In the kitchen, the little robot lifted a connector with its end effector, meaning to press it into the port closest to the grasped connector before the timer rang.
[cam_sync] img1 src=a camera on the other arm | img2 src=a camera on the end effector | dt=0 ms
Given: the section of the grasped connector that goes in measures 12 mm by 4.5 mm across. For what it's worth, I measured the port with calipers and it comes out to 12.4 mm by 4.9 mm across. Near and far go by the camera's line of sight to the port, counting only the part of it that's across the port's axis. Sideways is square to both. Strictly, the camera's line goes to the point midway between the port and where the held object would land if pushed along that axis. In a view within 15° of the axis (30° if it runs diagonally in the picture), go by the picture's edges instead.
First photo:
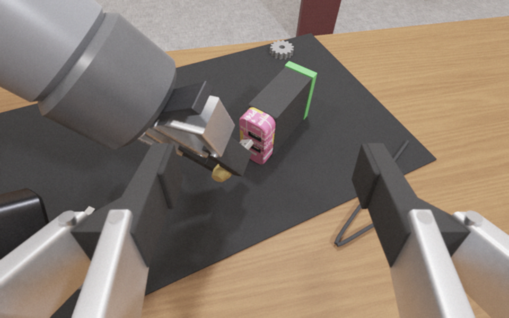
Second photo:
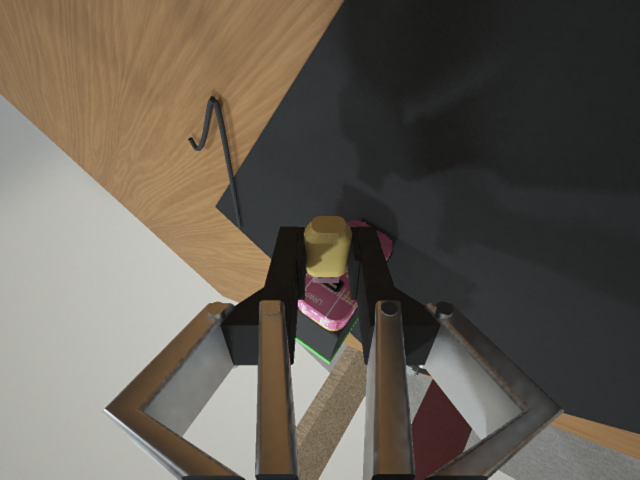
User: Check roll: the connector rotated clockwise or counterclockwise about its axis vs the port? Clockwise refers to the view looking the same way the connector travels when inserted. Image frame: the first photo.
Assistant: counterclockwise
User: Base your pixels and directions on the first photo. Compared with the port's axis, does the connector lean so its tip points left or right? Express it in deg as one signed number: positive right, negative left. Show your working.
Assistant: Tip at (247, 141)
30 mm back along its center line: (227, 165)
If it were straight, that would be at (226, 164)
The difference has a component of 1.4 px right
At about 1.23 px/mm, that's 1.4 / 1.23 = 1.1 mm
Its back end leans asin(1.1 / 30) = 2° that way, so its tip points left
=> -2
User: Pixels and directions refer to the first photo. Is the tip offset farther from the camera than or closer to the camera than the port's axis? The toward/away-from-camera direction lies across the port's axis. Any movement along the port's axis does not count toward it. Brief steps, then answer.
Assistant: The first photo: tip at (247, 141), port at (254, 136)
The second photo: tip at (325, 278), port at (329, 280)
Let g be the gap along the axis, d the offset away from the first photo's camera, and s the offset to the right in the first photo
s ≈ -1.8 mm
In the first photo it looks 7.0 mm out along the axis: 0.85 g + 0.53 d = 7.0
In the second photo it looks -1.8 mm across the axis (right is positive): 0.76 d - 0.65 s = -1.8
Solving: g = 10.7 mm, d = -3.9 mm
=> closer
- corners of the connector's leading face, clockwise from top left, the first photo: (241, 139), (251, 139), (253, 143), (244, 143)
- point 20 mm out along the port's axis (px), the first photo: (241, 151)
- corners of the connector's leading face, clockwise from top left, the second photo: (312, 273), (338, 274), (338, 282), (312, 282)
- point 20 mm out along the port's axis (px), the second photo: (332, 262)
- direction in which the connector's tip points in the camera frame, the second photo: [-0.01, 0.52, 0.86]
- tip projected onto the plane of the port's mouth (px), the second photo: (324, 286)
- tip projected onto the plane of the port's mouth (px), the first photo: (254, 133)
